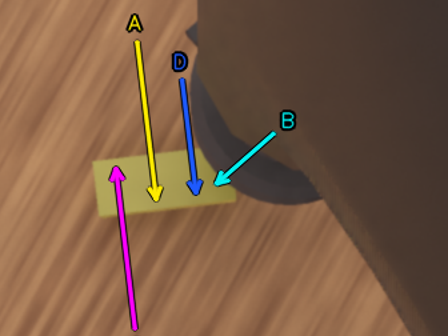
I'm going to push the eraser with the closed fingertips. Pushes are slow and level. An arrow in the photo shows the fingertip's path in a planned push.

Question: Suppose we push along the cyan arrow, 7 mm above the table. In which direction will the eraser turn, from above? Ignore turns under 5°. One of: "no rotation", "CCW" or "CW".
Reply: CW
